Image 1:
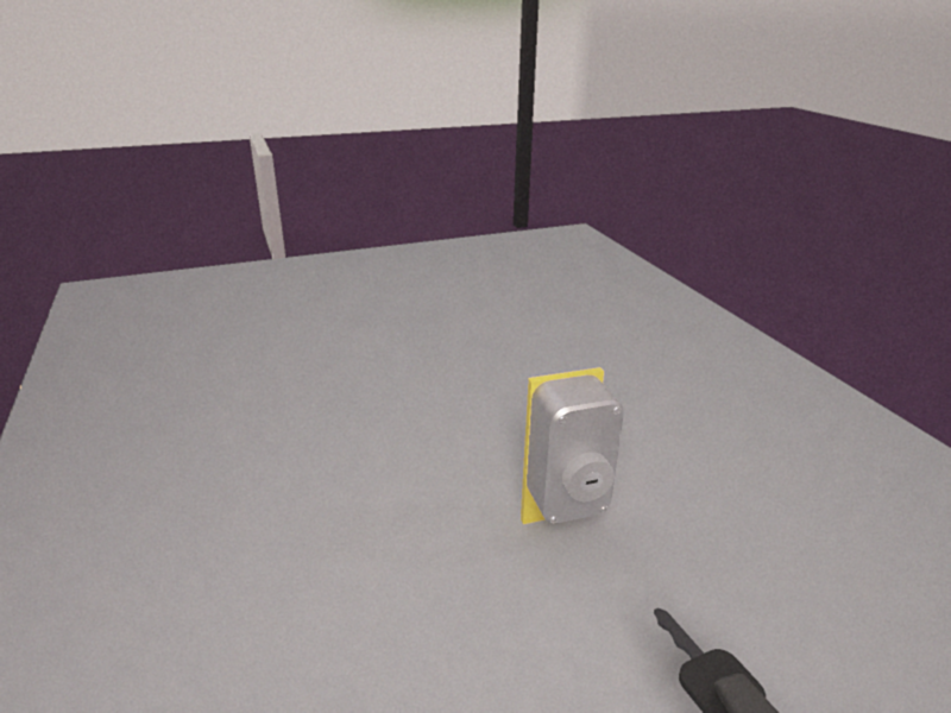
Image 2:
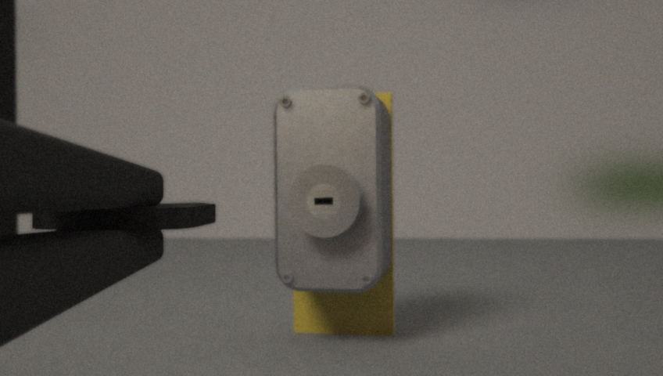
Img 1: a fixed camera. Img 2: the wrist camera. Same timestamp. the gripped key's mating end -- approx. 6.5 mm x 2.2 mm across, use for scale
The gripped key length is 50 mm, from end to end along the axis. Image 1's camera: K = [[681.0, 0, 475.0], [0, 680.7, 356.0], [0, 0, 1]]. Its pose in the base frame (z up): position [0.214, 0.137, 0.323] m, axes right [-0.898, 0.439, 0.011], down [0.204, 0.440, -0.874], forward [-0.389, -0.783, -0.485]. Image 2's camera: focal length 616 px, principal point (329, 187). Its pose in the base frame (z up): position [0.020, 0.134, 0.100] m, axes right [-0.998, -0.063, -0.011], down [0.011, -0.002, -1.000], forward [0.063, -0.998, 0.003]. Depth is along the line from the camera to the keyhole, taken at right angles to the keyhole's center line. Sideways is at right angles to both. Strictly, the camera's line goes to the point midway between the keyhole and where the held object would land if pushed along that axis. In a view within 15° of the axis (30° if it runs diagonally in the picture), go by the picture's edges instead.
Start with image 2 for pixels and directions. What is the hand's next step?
Tilt the gripped key's rear end 9° left, pivoting on its tip. Move the gripped key 10.2 mm right. Then push it straight in.

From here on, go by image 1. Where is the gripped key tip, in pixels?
(655, 610)

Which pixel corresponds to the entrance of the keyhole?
(591, 482)

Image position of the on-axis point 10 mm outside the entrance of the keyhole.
(600, 494)

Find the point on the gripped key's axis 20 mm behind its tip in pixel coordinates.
(688, 648)

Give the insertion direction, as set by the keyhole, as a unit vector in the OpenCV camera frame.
[-0.29, -0.47, 0.84]

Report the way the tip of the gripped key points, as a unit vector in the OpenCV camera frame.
[-0.43, -0.45, 0.78]

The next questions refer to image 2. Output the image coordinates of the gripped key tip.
(195, 207)

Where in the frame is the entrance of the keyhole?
(323, 201)

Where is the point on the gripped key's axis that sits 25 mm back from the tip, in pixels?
(157, 211)

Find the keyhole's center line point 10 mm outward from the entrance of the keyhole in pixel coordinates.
(316, 201)

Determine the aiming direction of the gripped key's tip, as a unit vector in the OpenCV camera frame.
[0.07, 0.00, 1.00]

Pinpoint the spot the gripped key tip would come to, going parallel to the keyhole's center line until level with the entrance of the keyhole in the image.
(295, 200)

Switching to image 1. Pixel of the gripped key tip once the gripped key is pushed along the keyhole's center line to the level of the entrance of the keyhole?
(573, 484)

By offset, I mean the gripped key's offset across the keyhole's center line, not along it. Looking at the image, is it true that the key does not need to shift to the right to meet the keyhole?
No

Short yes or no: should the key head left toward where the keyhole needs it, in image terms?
No

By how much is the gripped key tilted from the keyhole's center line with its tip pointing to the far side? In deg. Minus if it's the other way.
-5

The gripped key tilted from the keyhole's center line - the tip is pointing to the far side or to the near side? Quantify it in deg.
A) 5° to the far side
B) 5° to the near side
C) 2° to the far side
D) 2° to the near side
B
